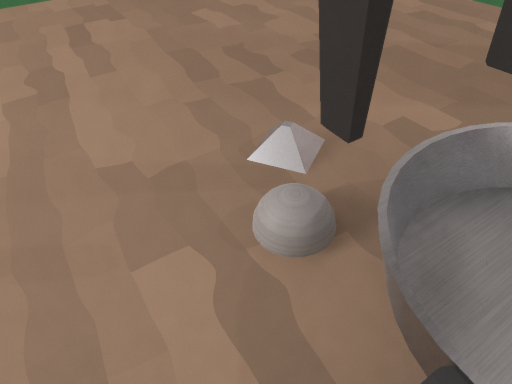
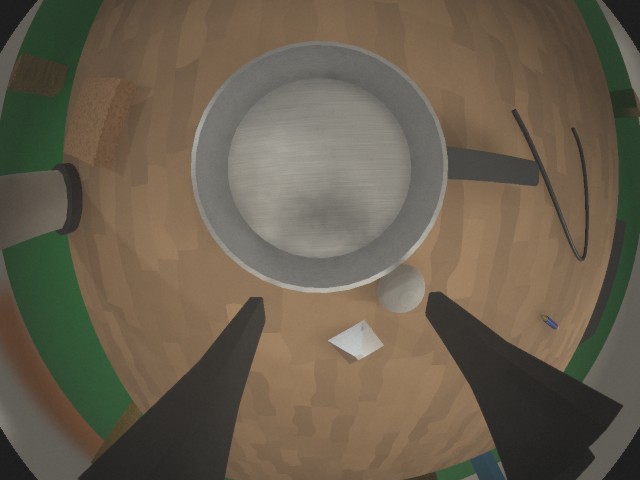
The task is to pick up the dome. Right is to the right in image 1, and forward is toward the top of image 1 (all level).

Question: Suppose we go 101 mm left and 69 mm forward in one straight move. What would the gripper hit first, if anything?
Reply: Nothing
